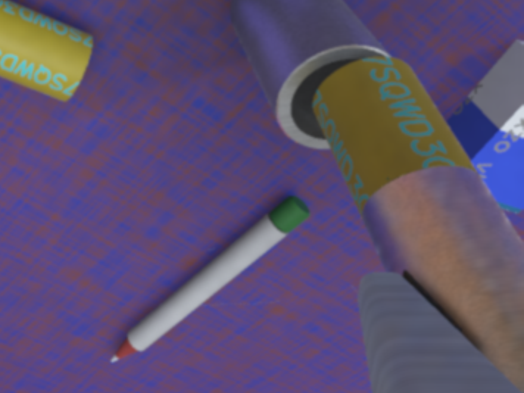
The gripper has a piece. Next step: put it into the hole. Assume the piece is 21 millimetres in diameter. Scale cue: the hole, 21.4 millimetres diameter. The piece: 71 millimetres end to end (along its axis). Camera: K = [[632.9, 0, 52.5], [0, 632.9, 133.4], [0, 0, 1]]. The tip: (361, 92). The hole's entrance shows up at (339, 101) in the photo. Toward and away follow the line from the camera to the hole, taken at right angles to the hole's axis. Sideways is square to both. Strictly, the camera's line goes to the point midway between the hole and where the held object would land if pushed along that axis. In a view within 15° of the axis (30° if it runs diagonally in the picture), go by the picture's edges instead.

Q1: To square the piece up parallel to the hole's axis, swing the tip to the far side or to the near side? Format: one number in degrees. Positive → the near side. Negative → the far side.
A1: -11

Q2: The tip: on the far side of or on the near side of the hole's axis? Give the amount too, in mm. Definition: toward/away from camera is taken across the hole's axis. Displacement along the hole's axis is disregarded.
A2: Near side, 0.7 mm

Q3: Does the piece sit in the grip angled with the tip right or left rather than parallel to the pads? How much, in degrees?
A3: Left, 3°
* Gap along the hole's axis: 2.1 mm
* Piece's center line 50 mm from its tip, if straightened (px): (483, 262)
